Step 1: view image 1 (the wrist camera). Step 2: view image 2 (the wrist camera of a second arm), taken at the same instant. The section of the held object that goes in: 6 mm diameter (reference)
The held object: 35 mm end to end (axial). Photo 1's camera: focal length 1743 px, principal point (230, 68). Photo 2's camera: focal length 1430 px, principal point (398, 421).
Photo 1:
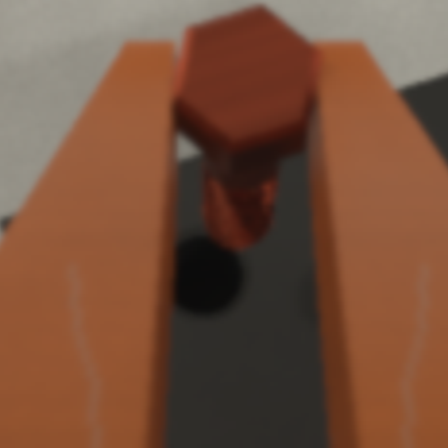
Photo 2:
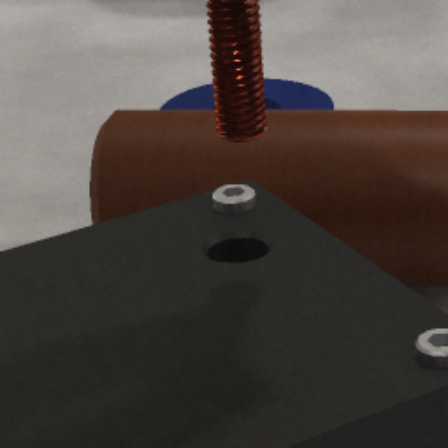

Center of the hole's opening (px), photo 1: (202, 273)
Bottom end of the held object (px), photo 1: (237, 216)
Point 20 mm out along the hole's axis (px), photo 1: (198, 220)
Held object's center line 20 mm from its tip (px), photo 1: (242, 142)
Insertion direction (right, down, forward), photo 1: [0.00, 0.33, 0.95]
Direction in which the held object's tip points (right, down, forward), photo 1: [-0.01, 0.35, 0.94]
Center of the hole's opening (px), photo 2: (237, 246)
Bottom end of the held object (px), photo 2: (241, 132)
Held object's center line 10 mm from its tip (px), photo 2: (236, 48)
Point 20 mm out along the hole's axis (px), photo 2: (221, 91)
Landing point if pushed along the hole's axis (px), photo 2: (253, 255)
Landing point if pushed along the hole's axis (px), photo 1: (237, 258)

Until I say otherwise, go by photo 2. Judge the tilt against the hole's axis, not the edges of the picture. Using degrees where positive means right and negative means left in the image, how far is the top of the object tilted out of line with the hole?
2°

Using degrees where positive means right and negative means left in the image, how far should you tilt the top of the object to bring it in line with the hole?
-2°

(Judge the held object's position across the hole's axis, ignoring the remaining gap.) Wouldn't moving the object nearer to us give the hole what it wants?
No

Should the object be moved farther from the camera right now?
Yes

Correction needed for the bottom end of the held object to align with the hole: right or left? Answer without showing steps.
Left

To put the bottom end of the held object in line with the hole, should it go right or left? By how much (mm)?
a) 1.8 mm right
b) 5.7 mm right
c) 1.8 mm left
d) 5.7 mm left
c

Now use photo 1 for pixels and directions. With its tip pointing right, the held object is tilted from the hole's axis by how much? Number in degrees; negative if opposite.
-1

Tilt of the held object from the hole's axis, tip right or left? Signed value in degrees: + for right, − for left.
-1

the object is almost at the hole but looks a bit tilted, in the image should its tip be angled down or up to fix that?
its tip should be angled up.

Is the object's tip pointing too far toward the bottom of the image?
Yes
